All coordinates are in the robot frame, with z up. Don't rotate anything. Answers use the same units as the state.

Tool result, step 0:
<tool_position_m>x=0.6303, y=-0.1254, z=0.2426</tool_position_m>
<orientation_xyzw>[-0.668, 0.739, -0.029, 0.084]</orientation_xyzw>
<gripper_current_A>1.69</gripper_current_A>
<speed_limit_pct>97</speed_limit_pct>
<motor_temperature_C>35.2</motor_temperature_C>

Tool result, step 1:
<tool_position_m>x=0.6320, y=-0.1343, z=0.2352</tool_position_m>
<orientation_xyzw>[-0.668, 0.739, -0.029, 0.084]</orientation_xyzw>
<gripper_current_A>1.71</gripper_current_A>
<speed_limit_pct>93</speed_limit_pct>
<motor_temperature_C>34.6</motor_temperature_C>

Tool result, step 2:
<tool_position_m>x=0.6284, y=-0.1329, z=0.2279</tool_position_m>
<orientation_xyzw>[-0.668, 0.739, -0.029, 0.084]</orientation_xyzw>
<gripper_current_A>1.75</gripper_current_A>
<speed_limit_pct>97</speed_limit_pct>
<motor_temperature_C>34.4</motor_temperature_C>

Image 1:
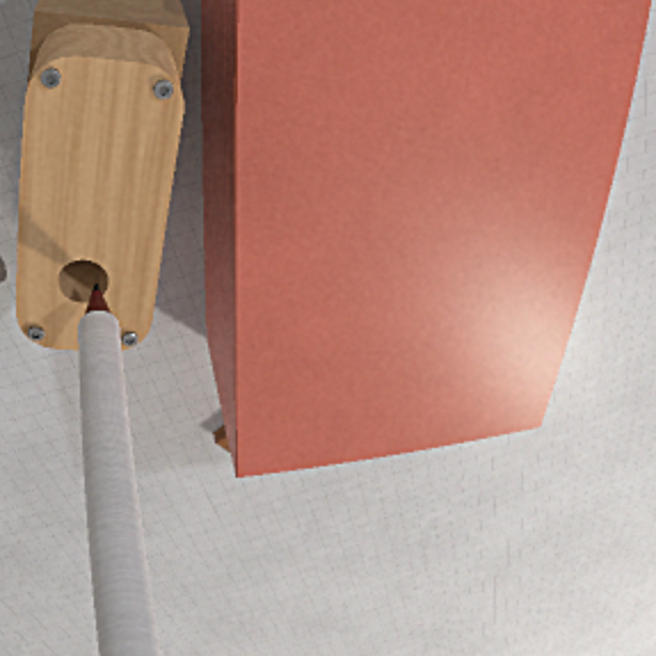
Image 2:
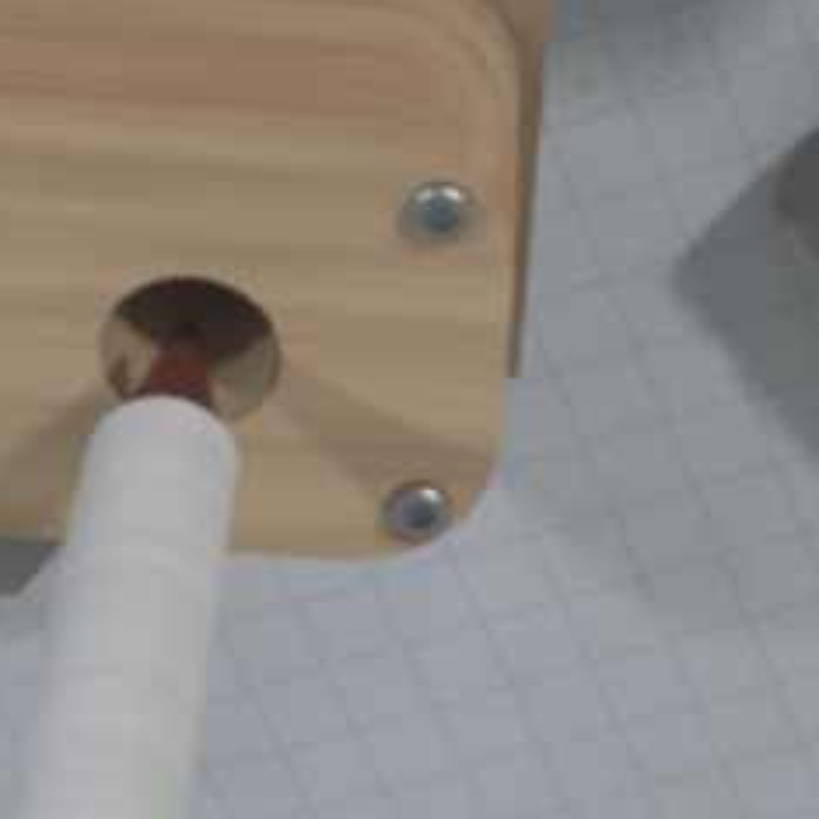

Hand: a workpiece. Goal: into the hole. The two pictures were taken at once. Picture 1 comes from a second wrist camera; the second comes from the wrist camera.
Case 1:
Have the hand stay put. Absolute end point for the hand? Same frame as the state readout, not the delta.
x=0.6284, y=-0.1329, z=0.2279
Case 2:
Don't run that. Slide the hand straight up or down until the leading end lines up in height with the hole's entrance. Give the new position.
x=0.6284, y=-0.1329, z=0.2267
